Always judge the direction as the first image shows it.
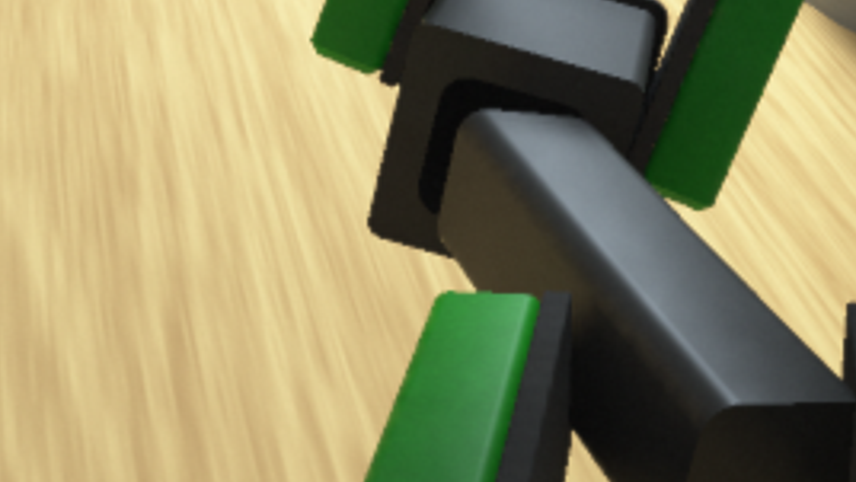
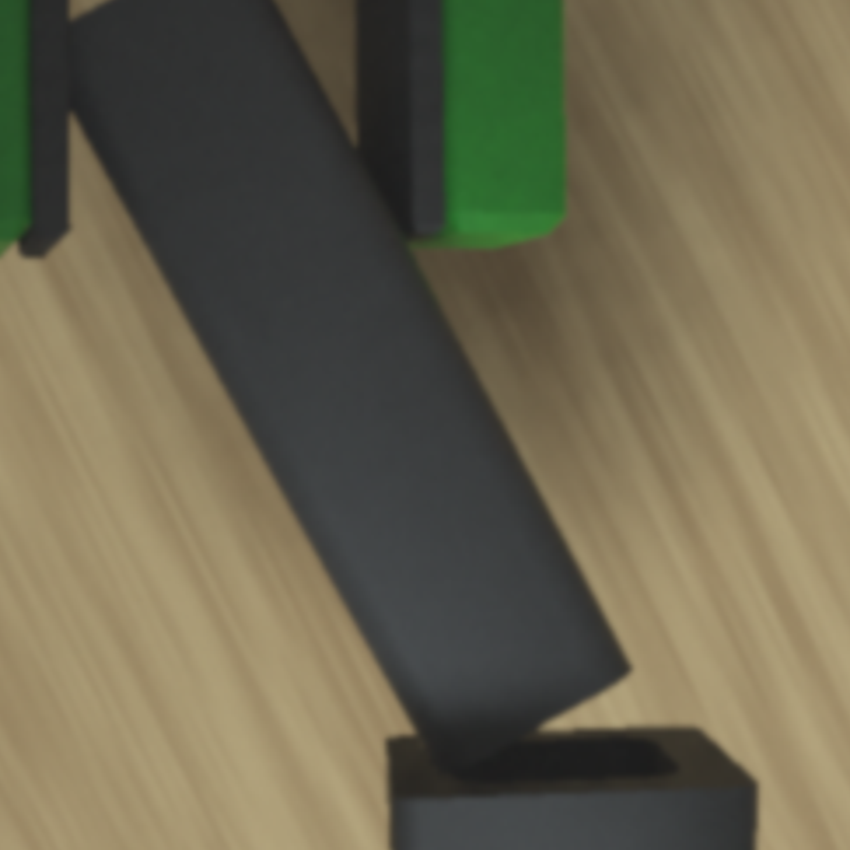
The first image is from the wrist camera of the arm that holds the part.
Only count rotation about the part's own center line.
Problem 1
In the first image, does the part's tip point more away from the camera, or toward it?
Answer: away

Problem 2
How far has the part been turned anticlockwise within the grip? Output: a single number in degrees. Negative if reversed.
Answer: -14

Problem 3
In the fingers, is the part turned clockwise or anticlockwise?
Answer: clockwise
